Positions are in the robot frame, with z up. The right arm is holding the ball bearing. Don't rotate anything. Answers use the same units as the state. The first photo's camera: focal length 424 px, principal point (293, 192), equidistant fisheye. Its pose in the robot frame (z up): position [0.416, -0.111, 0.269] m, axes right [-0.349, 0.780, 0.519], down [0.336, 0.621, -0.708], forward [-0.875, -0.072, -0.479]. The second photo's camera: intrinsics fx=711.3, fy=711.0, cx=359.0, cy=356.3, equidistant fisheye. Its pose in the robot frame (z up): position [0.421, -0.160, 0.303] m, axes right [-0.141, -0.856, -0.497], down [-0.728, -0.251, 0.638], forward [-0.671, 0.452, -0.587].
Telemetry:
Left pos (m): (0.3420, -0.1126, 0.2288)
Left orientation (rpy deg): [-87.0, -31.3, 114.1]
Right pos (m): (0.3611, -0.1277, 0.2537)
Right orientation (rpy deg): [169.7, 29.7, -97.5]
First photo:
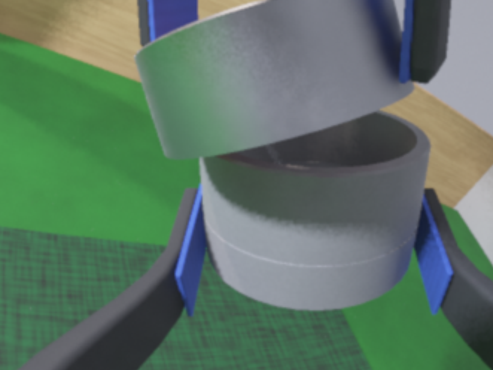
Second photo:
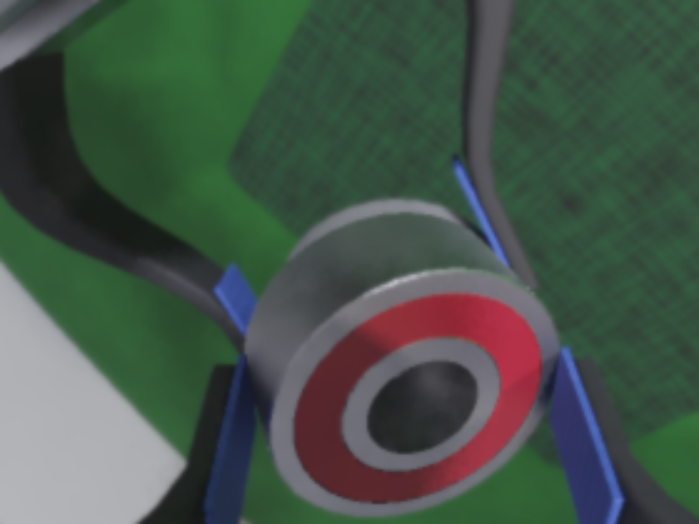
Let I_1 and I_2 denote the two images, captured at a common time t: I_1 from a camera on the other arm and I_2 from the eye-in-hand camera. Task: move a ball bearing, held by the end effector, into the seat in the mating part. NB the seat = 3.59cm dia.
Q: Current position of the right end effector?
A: (0.3611, -0.1277, 0.2537)
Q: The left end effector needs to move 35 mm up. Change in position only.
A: (0.0000, 0.0000, 0.0350)
